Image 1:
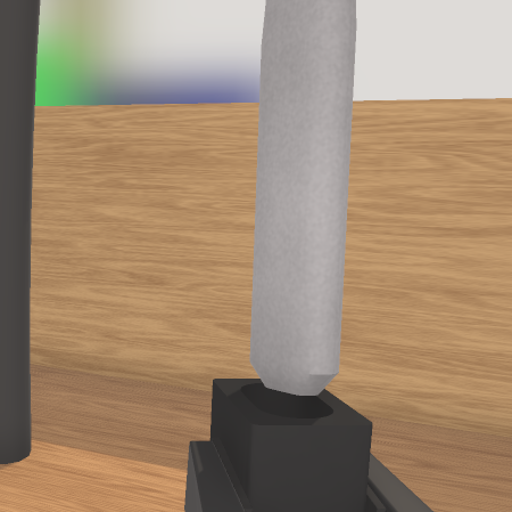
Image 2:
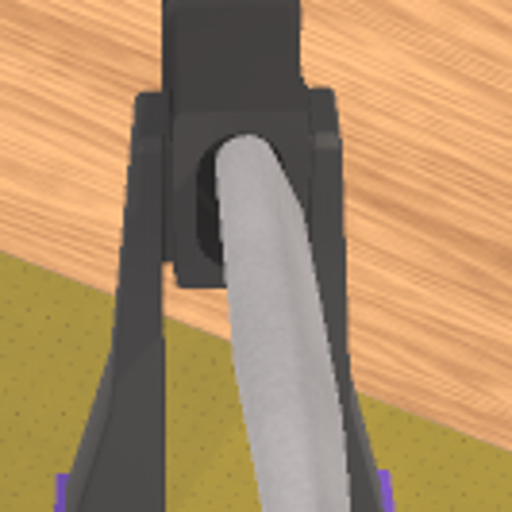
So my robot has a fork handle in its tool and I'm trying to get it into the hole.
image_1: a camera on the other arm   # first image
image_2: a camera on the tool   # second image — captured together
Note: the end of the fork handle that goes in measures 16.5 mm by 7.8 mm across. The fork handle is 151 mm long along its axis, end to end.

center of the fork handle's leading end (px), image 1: (291, 390)
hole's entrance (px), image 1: (284, 399)
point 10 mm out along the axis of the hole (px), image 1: (288, 338)
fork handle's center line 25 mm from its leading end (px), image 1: (298, 238)
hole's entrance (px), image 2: (240, 203)
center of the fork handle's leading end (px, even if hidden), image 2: (258, 179)
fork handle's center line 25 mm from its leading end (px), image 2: (269, 261)
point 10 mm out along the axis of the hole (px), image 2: (243, 239)
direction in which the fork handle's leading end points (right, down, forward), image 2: [0.04, -0.56, 0.83]
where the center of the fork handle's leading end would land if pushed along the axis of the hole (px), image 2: (257, 177)
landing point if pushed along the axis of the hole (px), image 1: (291, 392)

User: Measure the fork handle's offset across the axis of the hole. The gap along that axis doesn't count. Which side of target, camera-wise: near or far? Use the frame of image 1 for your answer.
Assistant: Far.

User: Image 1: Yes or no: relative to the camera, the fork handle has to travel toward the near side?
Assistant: Yes

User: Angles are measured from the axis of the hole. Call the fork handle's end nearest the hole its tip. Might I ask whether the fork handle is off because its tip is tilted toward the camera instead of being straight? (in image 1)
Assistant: Yes

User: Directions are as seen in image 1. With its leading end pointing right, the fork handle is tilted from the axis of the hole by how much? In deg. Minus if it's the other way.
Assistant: 1

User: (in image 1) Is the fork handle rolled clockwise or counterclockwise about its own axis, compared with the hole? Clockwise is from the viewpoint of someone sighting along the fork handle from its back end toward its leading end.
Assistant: counterclockwise
